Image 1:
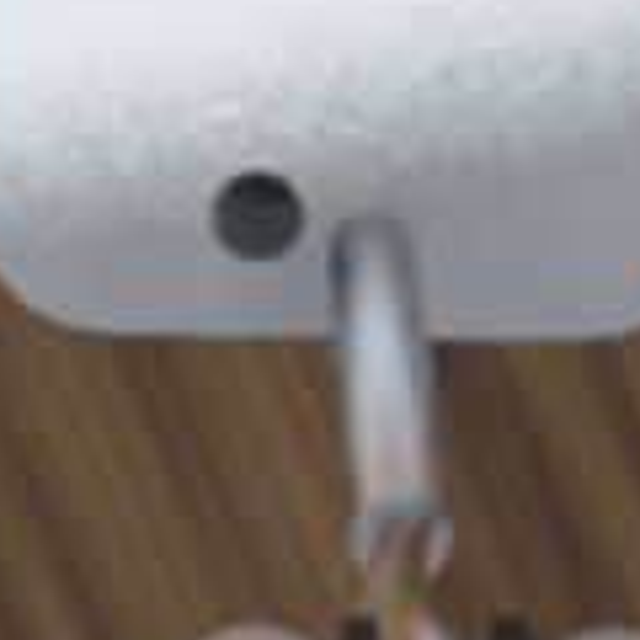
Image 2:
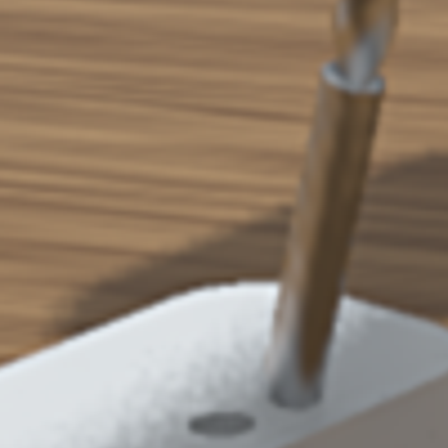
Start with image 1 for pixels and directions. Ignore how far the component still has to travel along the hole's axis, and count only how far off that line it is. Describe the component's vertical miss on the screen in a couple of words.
Too far down
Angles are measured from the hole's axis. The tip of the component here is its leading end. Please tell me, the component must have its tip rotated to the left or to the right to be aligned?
To the right.
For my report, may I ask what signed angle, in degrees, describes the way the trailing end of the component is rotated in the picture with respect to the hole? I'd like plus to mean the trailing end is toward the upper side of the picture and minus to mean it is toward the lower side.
-14.8°
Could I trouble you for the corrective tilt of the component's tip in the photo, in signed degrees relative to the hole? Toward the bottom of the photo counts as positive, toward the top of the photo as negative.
+14.8°
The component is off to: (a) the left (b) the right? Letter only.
b
